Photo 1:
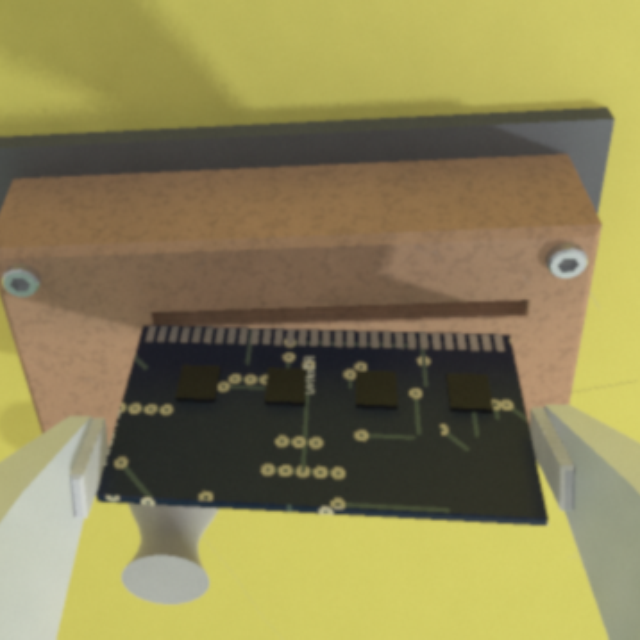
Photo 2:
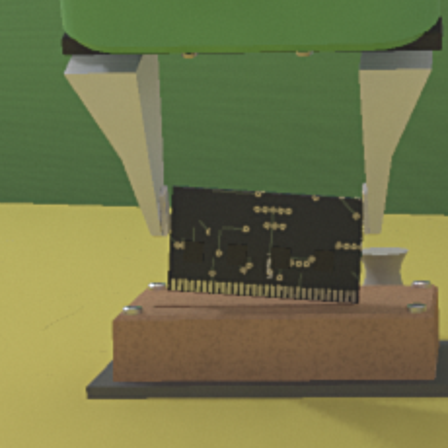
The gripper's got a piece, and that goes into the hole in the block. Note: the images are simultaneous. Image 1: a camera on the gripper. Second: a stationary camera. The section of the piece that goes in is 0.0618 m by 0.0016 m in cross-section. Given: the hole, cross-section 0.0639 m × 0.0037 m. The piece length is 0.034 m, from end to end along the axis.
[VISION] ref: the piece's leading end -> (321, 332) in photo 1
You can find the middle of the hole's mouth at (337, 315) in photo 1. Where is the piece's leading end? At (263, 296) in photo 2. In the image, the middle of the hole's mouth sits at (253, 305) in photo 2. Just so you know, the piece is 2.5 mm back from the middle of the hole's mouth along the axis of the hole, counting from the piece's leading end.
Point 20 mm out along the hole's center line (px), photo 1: (345, 411)
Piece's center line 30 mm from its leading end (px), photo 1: (315, 485)
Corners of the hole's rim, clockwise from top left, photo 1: (151, 313), (528, 300), (526, 316), (154, 328)
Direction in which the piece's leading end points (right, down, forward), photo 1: [0.12, -0.51, 0.85]
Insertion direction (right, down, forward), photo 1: [0.04, -0.54, 0.84]
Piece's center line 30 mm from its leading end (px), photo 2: (268, 204)
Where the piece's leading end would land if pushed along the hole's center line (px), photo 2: (263, 304)
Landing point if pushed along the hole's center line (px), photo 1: (320, 321)
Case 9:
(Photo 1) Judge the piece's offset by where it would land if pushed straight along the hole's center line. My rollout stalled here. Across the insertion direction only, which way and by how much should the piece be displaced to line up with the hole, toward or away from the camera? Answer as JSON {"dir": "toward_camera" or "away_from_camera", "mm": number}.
{"dir": "toward_camera", "mm": 1.2}
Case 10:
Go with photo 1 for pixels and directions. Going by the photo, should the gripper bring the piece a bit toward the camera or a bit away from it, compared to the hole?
A bit toward the camera, 1.2 mm.
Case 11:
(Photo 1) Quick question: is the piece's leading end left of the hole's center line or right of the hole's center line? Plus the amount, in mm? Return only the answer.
Left, 2.9 mm
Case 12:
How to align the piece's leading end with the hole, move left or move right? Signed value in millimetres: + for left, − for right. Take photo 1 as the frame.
-2.9
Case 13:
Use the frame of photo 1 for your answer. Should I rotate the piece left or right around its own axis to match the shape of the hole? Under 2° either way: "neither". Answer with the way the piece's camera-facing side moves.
neither
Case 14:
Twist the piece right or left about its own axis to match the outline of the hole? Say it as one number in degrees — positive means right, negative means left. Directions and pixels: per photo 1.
0.0
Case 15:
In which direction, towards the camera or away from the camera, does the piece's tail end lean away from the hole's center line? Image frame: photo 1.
Towards
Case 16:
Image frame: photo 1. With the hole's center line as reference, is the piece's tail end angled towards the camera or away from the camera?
Towards
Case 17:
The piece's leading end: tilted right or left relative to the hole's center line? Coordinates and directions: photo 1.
Right
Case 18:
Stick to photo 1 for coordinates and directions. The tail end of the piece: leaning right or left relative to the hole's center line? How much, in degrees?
Left, 4.3°
